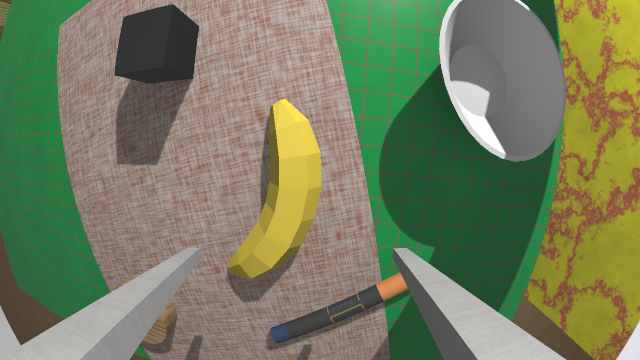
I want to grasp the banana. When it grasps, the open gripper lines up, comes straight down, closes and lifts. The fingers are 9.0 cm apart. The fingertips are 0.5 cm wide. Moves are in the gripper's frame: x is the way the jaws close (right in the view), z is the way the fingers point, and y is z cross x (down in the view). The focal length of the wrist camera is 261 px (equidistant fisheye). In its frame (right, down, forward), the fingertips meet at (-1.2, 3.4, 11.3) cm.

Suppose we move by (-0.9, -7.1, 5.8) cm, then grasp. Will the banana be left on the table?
Yes.
